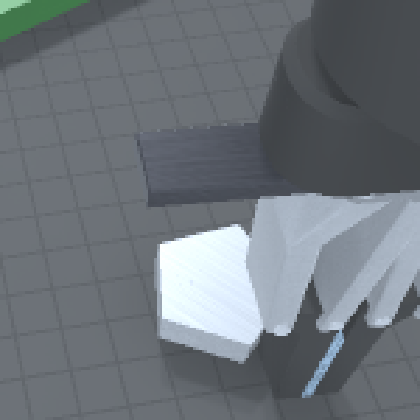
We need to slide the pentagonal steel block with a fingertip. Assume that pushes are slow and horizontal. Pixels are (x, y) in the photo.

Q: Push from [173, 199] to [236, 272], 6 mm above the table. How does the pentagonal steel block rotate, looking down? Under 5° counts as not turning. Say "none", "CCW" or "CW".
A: CW
